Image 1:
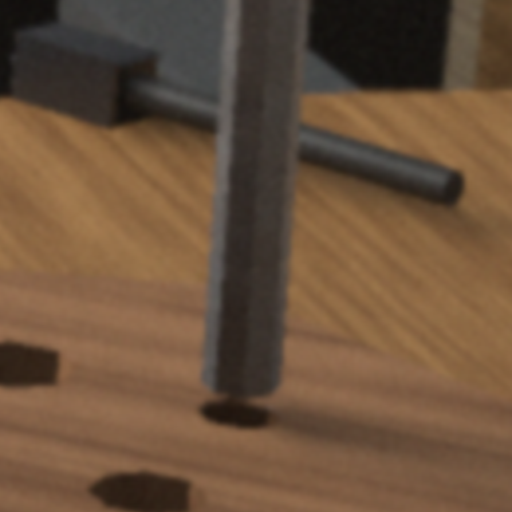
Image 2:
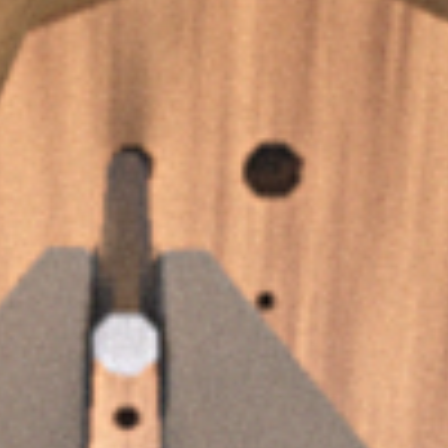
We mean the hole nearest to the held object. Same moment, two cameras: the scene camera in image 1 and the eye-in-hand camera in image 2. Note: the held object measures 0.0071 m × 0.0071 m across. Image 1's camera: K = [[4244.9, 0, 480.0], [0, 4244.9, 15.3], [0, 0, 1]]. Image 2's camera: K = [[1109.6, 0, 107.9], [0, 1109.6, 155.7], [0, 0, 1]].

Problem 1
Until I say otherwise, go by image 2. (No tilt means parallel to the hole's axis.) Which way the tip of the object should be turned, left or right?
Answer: It should be turned to the right.
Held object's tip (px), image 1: [241, 384]
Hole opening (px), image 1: [241, 413]
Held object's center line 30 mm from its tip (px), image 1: [261, 86]
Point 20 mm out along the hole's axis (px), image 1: [260, 214]
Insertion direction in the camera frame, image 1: [-0.11, 0.96, 0.25]
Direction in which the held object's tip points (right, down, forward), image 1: [-0.08, 0.95, 0.30]
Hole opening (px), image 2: [132, 166]
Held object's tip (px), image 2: [126, 173]
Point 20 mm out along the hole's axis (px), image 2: [126, 201]
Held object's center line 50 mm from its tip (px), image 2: [126, 289]
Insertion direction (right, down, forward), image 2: [0.07, -0.26, 0.96]
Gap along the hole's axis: 0.26 cm
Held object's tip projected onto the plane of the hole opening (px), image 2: [127, 169]
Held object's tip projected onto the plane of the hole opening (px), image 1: [238, 410]
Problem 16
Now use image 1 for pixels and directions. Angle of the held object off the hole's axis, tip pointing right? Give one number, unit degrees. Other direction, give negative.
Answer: 1
